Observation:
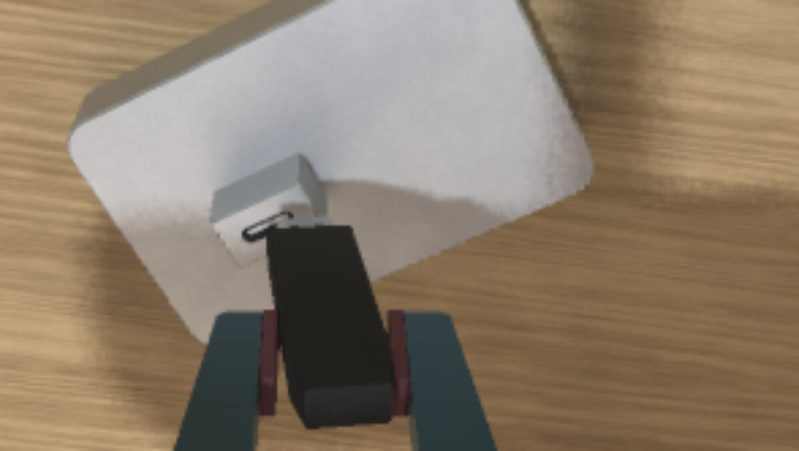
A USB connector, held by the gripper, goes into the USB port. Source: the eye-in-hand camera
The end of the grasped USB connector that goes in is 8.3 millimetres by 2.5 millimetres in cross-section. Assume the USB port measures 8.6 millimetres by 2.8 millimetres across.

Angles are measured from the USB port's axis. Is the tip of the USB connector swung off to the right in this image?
No.

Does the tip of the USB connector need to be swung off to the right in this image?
Yes.

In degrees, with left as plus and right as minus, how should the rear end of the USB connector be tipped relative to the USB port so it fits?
+7°

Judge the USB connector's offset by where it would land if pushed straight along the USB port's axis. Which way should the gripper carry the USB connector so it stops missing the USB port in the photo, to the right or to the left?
It should carry it to the left.

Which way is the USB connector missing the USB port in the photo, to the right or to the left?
It's missing it to the right.

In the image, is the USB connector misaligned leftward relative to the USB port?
No

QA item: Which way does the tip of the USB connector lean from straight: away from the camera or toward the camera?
The tip leans 5° away from the camera.

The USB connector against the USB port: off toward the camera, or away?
toward the camera

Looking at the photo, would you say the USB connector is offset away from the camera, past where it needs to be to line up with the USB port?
No

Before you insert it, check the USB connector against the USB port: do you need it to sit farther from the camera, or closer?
Farther

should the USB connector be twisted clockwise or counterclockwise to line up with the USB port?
counterclockwise
